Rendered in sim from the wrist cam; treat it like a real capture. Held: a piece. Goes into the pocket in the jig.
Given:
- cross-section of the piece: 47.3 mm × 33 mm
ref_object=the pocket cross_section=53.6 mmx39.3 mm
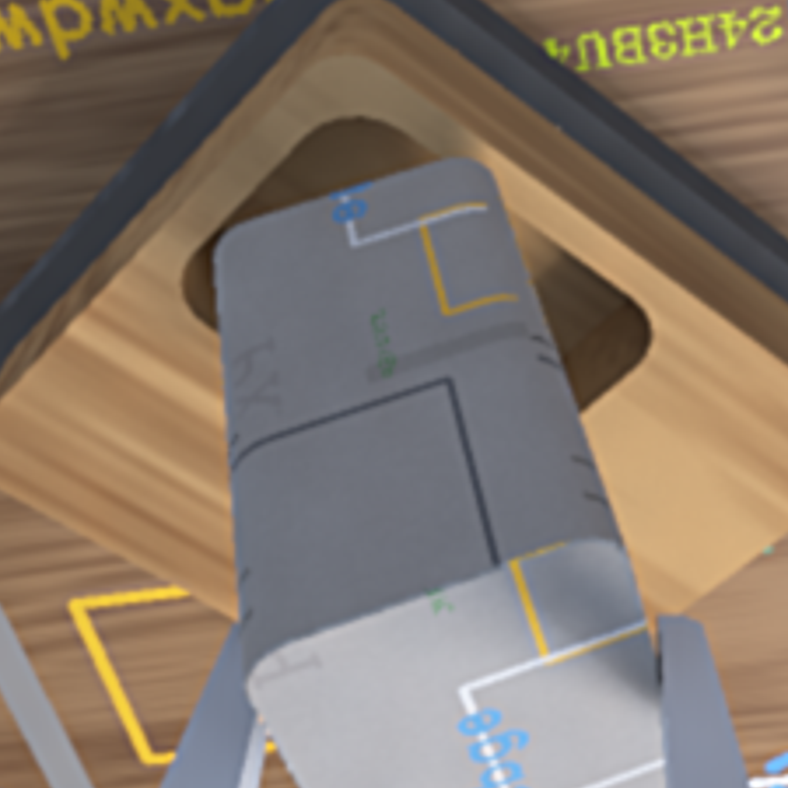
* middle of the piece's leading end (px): (397, 332)
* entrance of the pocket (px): (419, 312)
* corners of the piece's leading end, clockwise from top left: (201, 233), (485, 144), (561, 415), (320, 497)
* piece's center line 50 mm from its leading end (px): (482, 711)
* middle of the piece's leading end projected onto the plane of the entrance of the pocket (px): (402, 300)
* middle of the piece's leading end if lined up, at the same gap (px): (415, 345)
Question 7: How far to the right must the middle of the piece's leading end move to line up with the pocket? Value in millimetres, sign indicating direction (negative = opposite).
2.4
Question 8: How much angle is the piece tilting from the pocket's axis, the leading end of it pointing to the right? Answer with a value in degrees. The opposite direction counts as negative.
-15
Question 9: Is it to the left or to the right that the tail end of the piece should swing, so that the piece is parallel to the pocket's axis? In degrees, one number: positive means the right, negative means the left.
-15
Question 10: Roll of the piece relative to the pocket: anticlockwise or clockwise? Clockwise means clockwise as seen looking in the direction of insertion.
clockwise
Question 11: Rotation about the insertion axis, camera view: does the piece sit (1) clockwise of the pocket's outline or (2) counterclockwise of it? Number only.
1
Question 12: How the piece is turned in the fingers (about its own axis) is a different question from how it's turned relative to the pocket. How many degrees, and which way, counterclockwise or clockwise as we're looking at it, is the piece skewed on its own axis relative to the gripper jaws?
11 degrees counterclockwise
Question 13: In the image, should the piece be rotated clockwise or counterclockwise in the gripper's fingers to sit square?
clockwise
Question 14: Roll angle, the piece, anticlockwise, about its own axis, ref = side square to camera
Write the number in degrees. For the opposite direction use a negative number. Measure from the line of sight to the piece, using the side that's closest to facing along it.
5
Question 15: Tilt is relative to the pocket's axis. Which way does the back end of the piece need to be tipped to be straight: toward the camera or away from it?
The back end needs to be tipped toward the camera.
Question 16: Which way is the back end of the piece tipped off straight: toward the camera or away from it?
The back end is tipped away from the camera.
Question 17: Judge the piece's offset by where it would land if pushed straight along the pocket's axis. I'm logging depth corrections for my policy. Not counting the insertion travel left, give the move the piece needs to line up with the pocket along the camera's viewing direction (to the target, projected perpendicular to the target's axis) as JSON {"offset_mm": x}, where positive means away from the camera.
{"offset_mm": 1.6}
